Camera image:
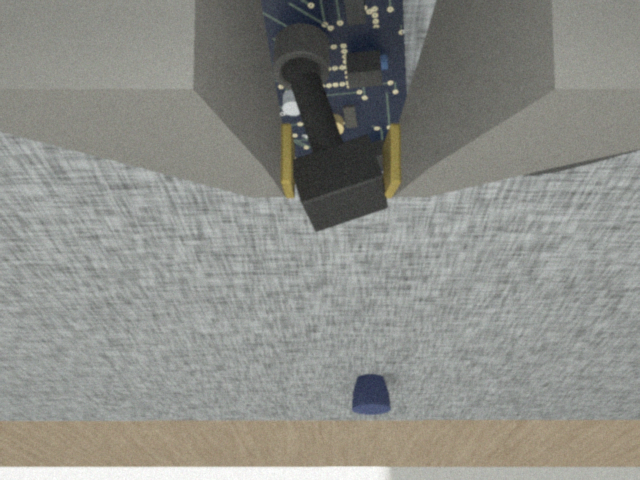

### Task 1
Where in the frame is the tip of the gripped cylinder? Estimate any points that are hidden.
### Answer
[305, 82]
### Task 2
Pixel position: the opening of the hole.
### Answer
[301, 73]
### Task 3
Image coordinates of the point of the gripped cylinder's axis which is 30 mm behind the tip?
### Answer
[338, 180]
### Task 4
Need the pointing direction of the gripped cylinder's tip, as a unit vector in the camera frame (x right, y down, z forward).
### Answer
[-0.28, -0.89, 0.36]
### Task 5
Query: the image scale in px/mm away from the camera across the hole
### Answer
2.7
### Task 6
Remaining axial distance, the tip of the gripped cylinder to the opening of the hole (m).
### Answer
0.0040 m
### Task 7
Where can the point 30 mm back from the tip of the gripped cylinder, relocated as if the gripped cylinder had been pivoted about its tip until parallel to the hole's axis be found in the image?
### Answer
[303, 175]
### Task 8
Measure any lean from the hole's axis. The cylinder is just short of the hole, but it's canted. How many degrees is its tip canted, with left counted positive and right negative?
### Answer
+17°
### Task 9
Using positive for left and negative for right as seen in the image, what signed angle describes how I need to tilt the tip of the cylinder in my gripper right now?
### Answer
-17°
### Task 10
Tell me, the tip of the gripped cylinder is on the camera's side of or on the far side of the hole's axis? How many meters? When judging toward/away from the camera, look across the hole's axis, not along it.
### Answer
Camera's side, 0.0009 m
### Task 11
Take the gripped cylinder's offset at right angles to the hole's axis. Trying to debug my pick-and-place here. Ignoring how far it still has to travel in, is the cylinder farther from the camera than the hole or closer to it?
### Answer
Closer
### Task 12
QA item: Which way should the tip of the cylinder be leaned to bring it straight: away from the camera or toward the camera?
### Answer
The tip should be leaned 8° away from the camera.
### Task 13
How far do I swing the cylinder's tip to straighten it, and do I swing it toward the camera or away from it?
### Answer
8°, away from the camera
